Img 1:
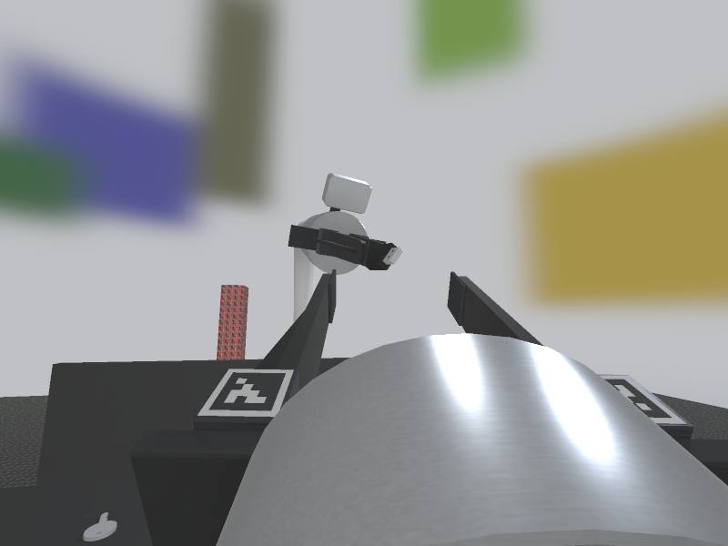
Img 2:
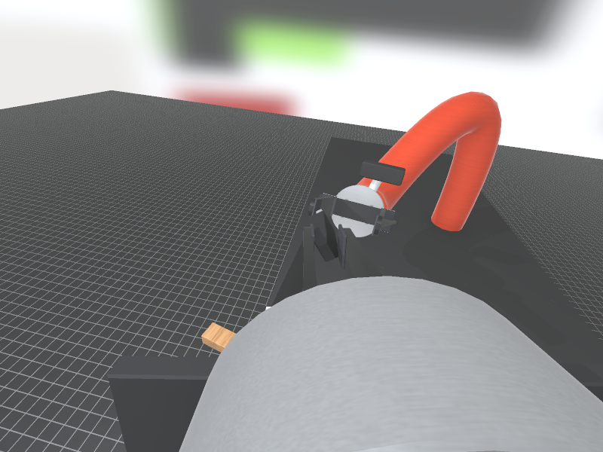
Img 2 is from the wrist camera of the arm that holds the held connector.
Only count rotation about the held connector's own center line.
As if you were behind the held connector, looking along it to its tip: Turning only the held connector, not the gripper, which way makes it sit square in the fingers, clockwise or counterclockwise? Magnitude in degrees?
Clockwise, 30°
